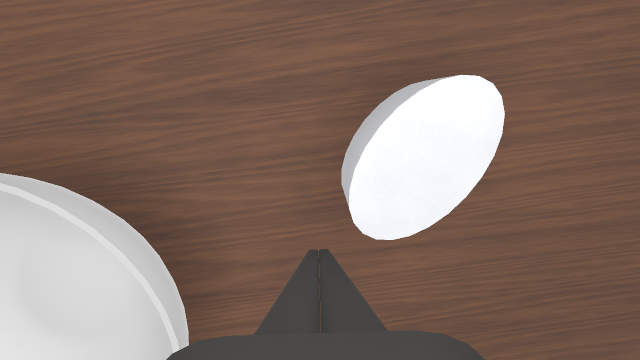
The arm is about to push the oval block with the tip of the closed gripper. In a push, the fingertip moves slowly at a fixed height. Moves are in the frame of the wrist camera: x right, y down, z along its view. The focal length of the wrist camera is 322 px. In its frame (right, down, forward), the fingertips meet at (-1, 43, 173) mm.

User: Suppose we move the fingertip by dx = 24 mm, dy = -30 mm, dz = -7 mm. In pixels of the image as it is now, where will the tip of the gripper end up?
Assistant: (365, 206)

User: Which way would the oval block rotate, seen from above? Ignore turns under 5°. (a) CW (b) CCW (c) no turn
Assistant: c

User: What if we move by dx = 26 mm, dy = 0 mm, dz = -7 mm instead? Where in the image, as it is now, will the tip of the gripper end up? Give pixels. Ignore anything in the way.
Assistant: (370, 264)

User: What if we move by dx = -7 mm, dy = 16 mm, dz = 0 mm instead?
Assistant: (306, 290)
